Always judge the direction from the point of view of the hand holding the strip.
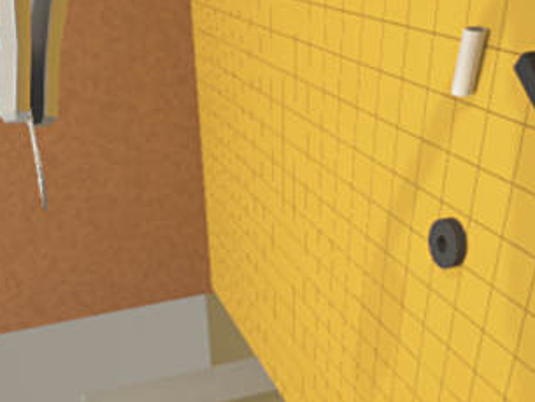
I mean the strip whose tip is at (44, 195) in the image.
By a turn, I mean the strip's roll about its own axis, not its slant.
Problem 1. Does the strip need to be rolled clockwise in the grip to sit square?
No
